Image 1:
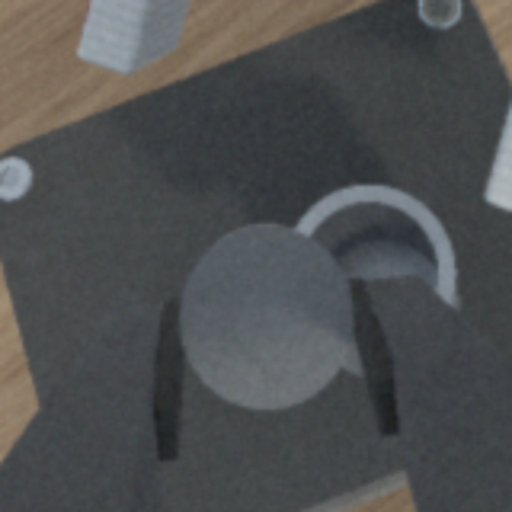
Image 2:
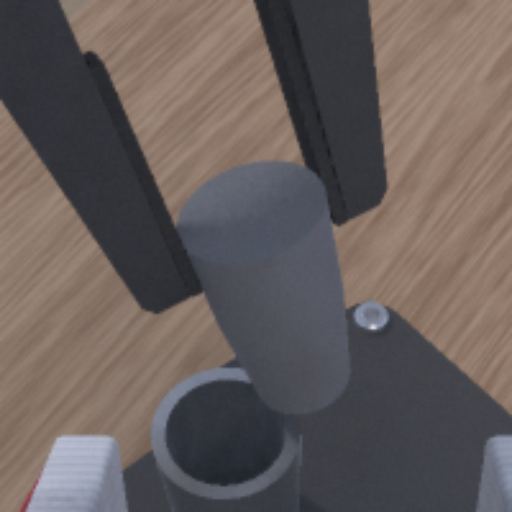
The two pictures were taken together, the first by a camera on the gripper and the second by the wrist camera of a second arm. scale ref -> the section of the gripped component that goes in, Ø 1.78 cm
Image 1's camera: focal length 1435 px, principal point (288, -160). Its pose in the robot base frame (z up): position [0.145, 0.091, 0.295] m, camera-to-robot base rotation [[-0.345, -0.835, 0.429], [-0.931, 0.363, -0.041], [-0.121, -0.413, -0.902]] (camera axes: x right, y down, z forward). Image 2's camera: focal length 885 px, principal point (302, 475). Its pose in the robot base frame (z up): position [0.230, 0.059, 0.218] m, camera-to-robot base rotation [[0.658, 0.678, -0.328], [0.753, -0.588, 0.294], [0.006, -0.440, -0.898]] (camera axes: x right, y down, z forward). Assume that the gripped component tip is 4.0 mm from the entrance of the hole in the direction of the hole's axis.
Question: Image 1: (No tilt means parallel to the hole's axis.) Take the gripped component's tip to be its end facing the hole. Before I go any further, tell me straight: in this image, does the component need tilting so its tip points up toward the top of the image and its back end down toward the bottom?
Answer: No
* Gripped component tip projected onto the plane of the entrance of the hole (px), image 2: (302, 391)
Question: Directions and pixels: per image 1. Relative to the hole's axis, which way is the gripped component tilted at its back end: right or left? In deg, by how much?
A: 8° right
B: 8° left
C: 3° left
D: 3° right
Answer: A
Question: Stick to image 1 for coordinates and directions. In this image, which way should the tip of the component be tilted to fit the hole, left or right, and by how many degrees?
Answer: Right, 8 degrees
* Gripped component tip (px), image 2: (303, 377)
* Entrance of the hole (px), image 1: (369, 271)
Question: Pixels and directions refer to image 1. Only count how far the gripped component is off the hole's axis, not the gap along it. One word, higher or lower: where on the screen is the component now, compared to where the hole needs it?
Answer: lower
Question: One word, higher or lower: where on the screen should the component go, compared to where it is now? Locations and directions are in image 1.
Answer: higher
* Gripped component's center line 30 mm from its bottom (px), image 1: (266, 315)
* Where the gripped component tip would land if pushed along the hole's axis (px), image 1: (268, 292)
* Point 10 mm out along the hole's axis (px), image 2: (220, 396)
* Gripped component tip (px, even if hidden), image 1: (264, 288)
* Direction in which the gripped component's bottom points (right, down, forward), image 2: [0.21, 0.56, 0.80]
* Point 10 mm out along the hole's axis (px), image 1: (363, 260)
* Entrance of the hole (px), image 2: (225, 430)
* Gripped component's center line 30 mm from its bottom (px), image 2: (252, 216)
